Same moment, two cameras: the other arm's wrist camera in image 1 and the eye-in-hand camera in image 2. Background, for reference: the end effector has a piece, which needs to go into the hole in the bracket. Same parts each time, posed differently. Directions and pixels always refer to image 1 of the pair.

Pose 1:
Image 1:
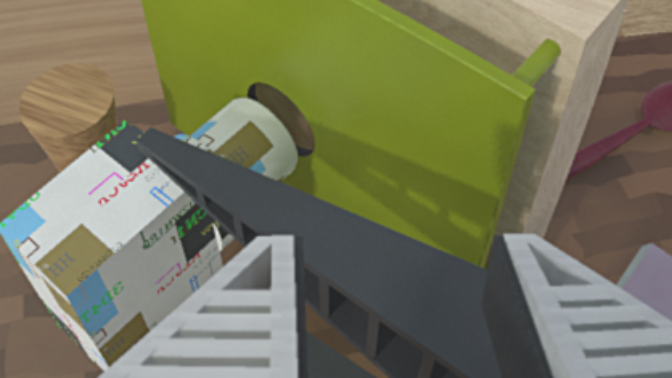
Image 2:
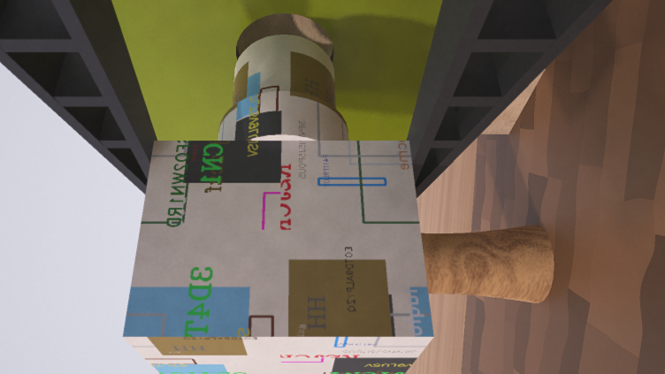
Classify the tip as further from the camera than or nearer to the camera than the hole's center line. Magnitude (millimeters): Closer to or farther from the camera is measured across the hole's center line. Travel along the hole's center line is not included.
0.0 mm
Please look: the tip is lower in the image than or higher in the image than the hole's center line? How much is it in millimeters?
0.0 mm
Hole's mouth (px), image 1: [280, 120]
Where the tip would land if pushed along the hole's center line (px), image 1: [280, 120]

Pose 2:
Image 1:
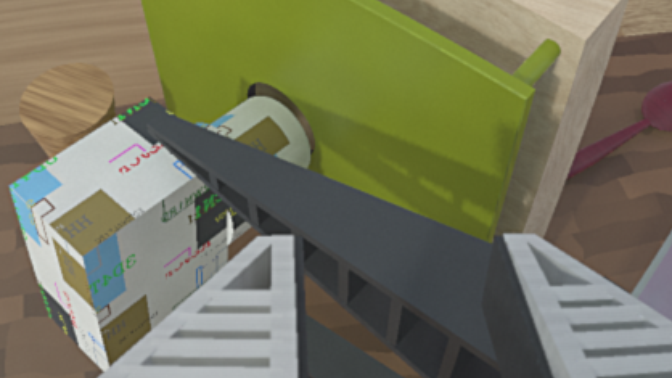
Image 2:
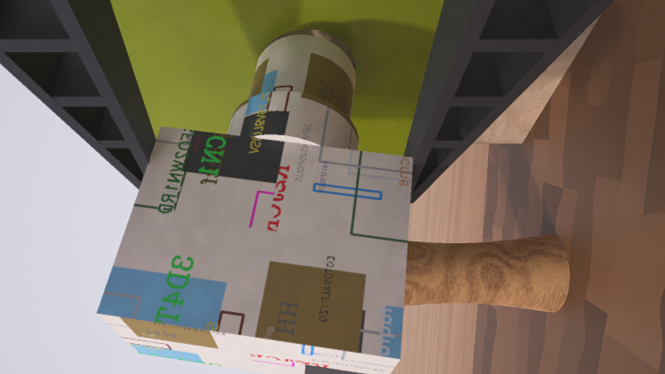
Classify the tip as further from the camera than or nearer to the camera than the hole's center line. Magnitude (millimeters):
Nearer, 1.8 mm
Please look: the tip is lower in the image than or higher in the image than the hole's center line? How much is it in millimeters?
Lower, 2.9 mm
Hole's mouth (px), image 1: [280, 120]
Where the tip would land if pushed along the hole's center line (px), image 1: [288, 125]

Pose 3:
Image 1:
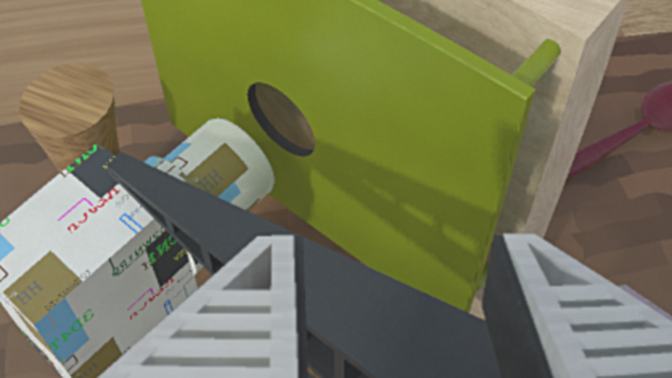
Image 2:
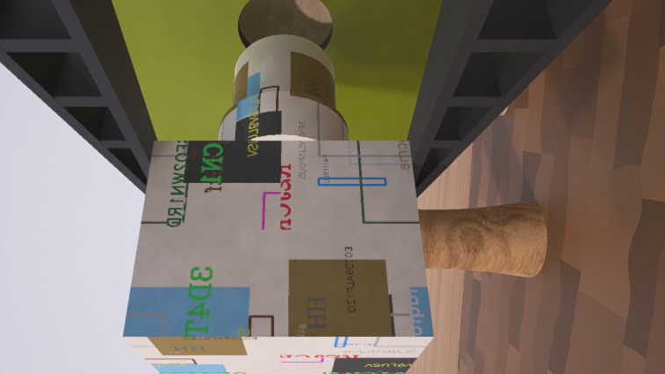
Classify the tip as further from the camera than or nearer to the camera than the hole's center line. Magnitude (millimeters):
0.0 mm
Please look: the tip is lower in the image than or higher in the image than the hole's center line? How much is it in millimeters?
0.0 mm
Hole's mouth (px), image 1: [280, 120]
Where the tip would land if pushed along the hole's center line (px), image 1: [280, 120]

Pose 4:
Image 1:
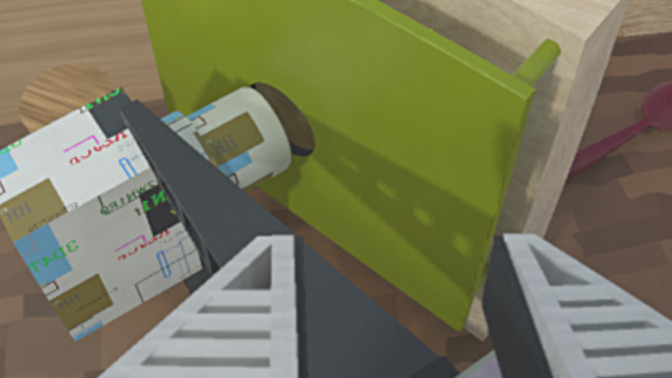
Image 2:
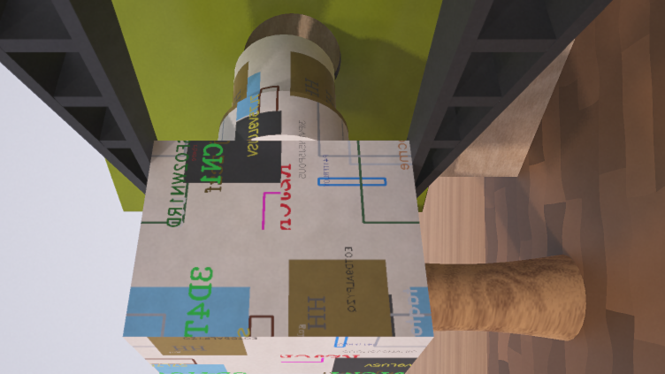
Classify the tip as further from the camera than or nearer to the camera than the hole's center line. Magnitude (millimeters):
Nearer, 1.7 mm
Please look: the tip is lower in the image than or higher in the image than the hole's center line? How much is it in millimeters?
Higher, 1.1 mm
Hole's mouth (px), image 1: [280, 120]
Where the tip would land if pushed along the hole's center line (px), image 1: [279, 115]

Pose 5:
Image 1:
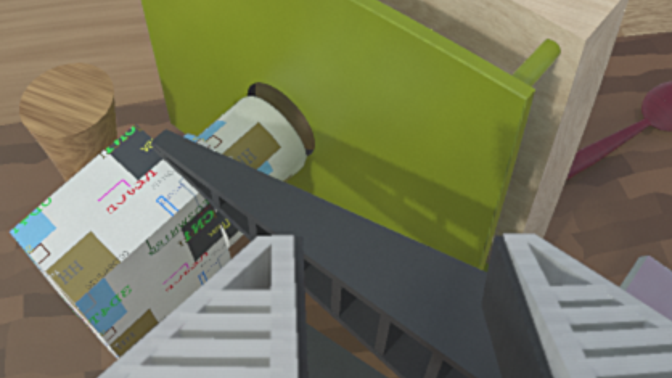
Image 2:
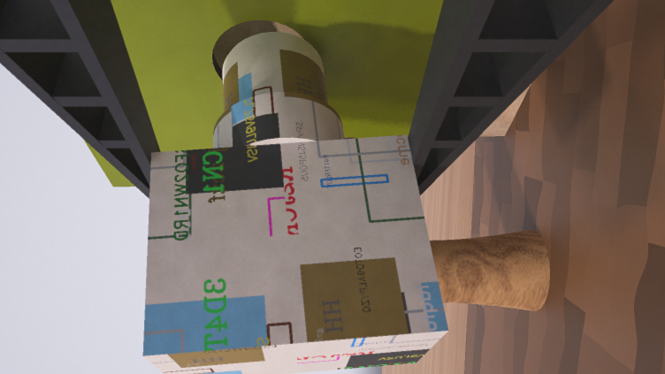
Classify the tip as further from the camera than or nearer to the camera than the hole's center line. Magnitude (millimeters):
Further, 2.5 mm
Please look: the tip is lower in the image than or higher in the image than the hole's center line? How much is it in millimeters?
Lower, 1.3 mm
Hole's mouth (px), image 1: [280, 120]
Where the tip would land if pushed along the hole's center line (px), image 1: [280, 125]

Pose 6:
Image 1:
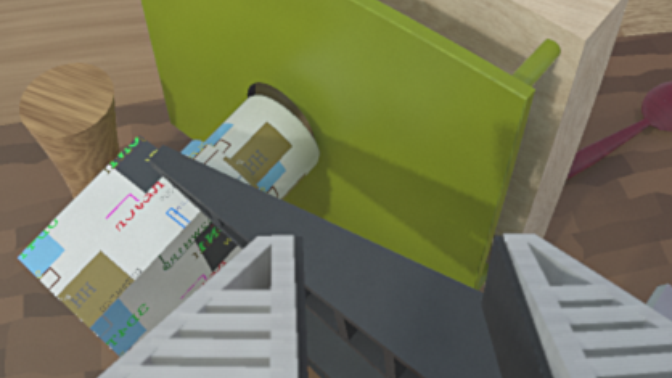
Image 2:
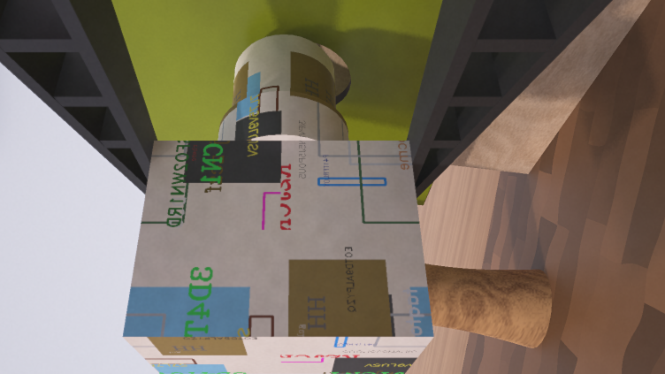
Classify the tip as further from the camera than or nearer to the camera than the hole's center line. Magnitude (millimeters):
Nearer, 7.2 mm
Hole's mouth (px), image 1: [280, 120]
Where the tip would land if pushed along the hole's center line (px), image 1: [294, 119]
